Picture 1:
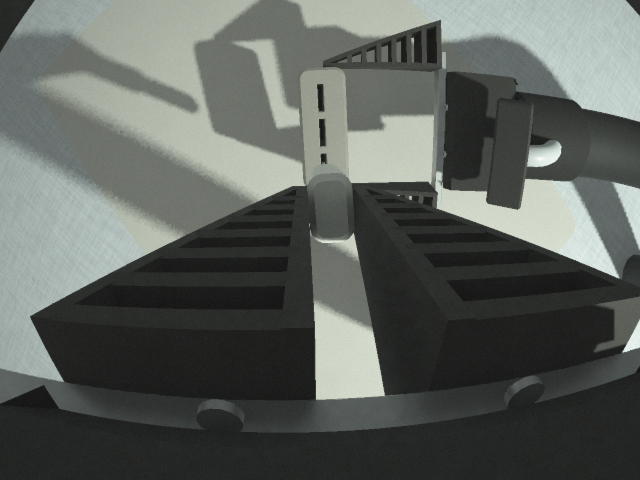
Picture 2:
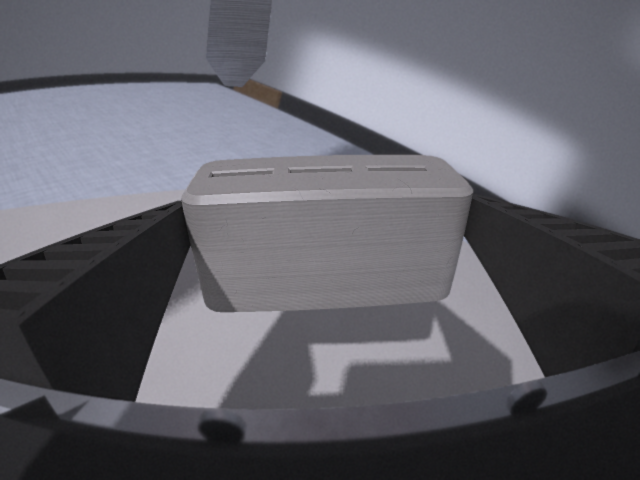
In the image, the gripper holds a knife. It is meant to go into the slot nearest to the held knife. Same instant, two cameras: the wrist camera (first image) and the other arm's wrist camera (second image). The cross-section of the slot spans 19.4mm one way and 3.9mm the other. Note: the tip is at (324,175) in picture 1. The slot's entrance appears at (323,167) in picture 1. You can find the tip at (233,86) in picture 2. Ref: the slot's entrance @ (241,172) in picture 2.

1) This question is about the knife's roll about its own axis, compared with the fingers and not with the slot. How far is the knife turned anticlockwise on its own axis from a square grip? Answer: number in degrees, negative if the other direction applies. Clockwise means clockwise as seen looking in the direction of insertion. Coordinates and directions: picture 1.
4
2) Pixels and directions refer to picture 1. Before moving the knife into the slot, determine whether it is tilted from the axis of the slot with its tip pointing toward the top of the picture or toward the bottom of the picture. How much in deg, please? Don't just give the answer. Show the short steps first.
Tip at (324,175)
50 mm back along its center line: (325,182)
If it were straight, that would be at (327,195)
The difference has a component of 12.3 px toward the top of the picture
At about 1.9 px/mm, that's 12.3 / 1.9 = 6.5 mm
Its tail end leans asin(6.5 / 50) = 7° that way, so its tip points toward the bottom of the picture
Answer: down, 7°
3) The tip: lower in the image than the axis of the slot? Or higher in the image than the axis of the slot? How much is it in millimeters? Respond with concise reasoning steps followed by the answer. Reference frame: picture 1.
Tip at (324,175), slot at (323,167)
Gap along the axis ≈ 26.9 mm
Pushed straight in, it lands at (322,167)
Its miss has a component of 0.5 px toward the bottom of the picture
Scale that way ≈ 1.37 px/mm
Offset = 0.5 / 1.37 = 0.4 mm
Answer: lower, 0.4 mm
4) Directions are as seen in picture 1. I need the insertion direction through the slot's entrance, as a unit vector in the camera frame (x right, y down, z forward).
[-0.03, -0.37, 0.93]
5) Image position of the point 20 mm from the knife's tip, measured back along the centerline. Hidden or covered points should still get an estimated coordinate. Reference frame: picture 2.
(239,18)
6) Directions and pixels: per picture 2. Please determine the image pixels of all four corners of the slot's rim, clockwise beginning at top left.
(212,172), (272,168), (272,173), (210,176)
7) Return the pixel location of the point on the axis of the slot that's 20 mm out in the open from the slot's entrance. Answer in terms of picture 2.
(236,109)
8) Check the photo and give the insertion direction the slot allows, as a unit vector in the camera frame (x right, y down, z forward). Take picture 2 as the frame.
[0.00, 0.85, 0.53]
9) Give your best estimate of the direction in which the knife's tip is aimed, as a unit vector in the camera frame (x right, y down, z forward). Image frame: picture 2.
[-0.13, 0.86, 0.50]
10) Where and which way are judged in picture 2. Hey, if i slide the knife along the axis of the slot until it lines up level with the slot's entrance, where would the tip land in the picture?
(240,171)
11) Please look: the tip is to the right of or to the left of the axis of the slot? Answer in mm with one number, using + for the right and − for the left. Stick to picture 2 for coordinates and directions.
-0.2
